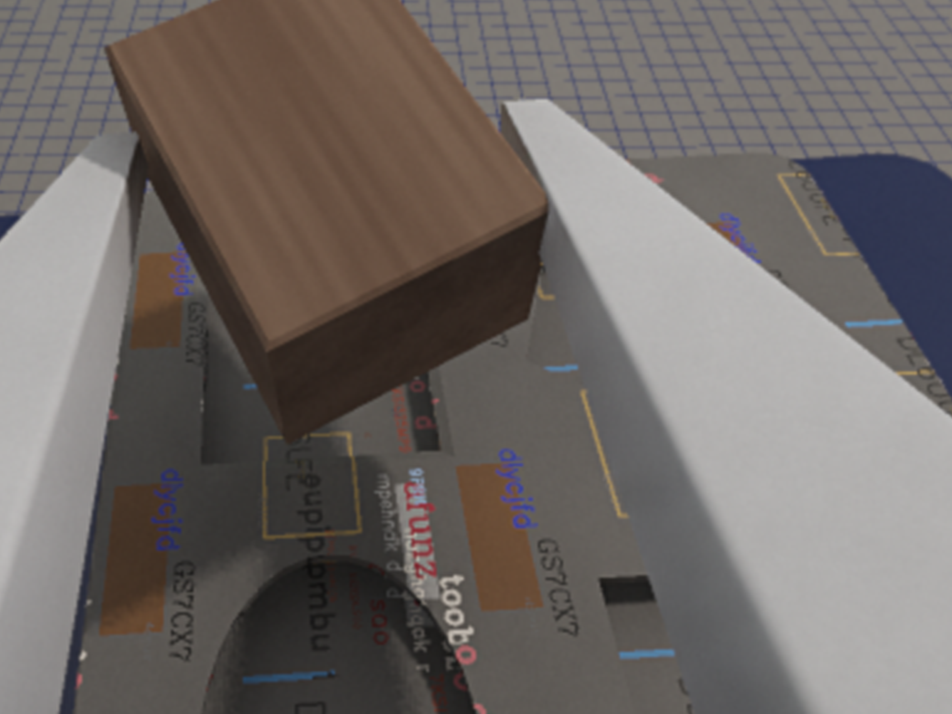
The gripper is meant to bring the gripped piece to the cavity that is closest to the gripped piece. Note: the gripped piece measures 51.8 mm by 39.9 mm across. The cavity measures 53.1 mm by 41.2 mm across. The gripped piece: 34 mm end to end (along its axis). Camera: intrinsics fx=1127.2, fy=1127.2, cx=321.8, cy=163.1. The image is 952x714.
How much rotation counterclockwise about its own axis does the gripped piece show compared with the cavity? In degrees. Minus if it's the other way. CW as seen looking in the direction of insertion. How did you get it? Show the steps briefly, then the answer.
Across its bottom, its midline runs from x=215, y=298 to x=434, y=193
Matched to the cavity, that would run from x=204, y=254 to x=450, y=234
So it's rolled about 24° counterclockwise
Answer: 24
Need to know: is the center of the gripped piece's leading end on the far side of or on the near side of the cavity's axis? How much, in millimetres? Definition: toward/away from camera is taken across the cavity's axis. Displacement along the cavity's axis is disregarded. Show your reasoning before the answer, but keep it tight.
Bottom at x=327, y=244, cavity at x=313, y=339
Gap along the axis ≈ 39.2 mm
Pushed straight in, it lands at x=332, y=408
Its miss has a component of 70.1 px to the near side
Scale that way ≈ 4.18 px/mm
Offset = 70.1 / 4.18 = 16.8 mm
Answer: Near side, 16.8 mm
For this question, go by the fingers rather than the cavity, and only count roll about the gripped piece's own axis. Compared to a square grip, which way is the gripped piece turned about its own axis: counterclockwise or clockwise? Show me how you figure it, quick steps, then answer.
Across its bottom, its midline runs from x=215, y=298 to x=434, y=193
Square in the fingers, that would run from x=204, y=254 to x=450, y=234
So it's rolled about 24° counterclockwise
Answer: Counterclockwise
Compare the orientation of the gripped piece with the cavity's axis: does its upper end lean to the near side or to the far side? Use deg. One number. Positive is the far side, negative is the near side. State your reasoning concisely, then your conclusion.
If it were straight, the gripped piece would be seen about 48° from end-on
It's seen about 29° from end-on
Its upper end leans 48 - 29 = 19° to the near side, so its bottom points to the far side
Answer: -19
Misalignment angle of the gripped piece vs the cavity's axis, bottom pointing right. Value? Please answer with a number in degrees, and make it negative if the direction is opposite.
2
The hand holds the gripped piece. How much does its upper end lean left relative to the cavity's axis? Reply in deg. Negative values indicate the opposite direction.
2
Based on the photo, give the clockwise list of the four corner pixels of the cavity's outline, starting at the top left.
x=207, y=250, x=406, y=239, x=441, y=447, x=199, y=461
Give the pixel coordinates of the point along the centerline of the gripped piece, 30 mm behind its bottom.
x=317, y=135
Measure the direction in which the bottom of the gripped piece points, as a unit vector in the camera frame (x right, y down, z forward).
[0.05, 0.54, 0.84]
